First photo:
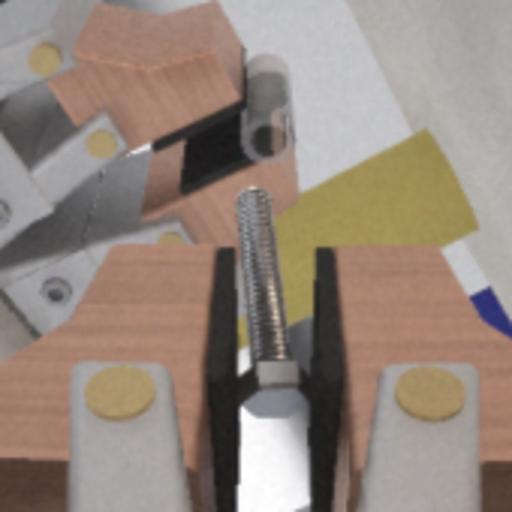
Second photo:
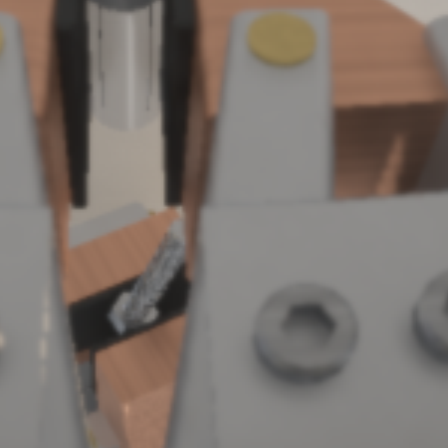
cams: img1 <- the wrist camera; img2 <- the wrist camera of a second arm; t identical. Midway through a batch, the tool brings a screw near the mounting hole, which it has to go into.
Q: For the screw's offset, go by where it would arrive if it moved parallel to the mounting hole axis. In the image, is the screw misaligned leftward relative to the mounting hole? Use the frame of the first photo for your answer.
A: Yes

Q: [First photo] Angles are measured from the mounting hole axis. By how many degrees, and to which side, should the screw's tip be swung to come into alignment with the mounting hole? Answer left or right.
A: 4 degrees, right

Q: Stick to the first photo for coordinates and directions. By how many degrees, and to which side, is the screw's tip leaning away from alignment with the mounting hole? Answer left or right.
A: 4 degrees, left

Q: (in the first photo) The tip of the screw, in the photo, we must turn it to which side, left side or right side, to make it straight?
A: right

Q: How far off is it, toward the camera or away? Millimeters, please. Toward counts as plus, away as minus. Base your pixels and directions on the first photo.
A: +7.7 mm

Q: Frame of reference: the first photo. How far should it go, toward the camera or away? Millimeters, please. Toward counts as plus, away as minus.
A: -7.7 mm

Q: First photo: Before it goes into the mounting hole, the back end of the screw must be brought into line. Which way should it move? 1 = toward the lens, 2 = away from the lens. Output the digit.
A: 1
